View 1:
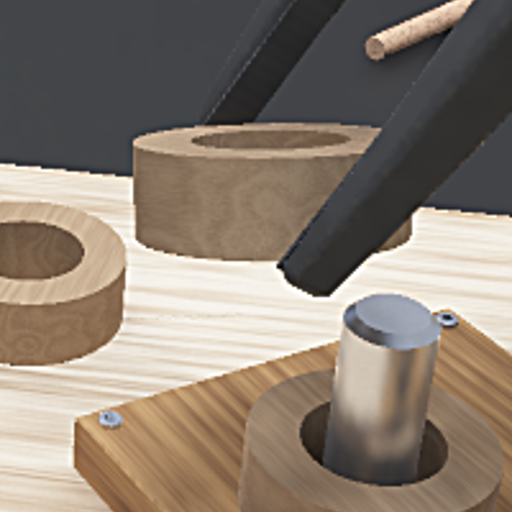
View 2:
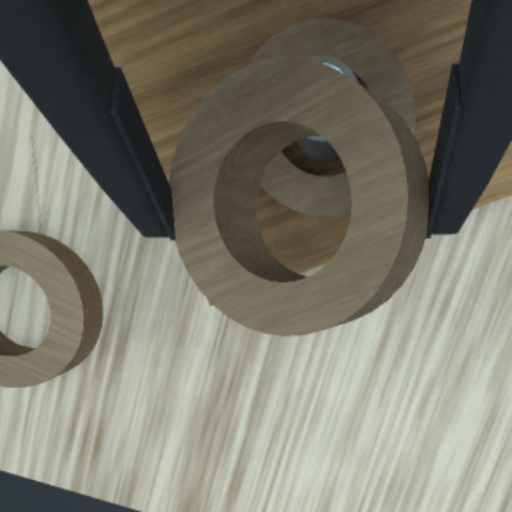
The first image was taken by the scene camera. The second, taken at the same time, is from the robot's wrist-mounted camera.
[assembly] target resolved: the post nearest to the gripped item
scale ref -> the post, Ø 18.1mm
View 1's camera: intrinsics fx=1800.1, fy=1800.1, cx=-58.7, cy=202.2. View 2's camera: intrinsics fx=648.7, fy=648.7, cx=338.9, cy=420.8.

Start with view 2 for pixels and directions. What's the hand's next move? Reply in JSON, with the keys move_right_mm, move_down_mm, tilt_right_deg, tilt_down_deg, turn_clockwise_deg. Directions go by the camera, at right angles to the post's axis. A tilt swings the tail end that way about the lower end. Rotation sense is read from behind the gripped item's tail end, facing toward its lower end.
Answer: {"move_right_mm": 0.7, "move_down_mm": -25.1, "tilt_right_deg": 21, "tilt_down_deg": 0, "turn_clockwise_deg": 0}
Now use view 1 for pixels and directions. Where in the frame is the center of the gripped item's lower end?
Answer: [271, 236]
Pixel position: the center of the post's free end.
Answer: [393, 313]
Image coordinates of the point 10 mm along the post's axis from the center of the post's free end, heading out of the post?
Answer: [400, 267]
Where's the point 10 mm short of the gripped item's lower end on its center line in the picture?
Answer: [270, 181]
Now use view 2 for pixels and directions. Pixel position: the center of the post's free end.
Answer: [321, 96]
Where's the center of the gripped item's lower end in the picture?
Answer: [316, 208]
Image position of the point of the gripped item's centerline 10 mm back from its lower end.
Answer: [297, 206]
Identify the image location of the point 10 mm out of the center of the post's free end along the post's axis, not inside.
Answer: [320, 86]
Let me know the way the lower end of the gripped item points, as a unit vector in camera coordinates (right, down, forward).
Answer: [0.36, -0.25, 0.90]
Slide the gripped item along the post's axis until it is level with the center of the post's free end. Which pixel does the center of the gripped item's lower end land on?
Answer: [319, 212]
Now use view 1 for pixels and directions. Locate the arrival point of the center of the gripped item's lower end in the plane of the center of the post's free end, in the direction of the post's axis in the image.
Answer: [261, 318]
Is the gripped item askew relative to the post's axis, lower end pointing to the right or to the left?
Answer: right
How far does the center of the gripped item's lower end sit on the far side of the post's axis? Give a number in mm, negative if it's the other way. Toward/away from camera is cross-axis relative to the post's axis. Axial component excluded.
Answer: -8.3
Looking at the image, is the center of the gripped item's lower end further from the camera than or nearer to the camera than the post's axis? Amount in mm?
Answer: 8.3 mm nearer
